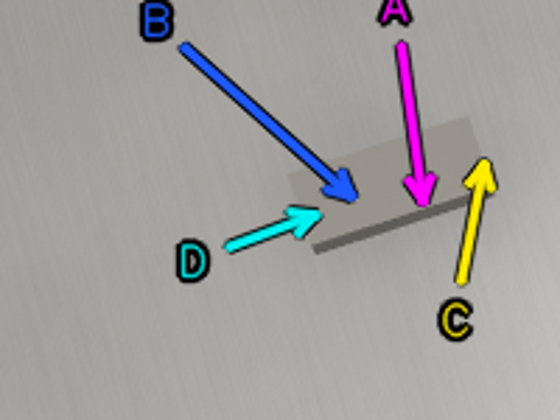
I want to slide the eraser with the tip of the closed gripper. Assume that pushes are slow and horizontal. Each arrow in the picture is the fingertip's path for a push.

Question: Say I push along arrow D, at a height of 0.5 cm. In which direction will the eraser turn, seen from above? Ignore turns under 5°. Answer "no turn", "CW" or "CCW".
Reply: no turn
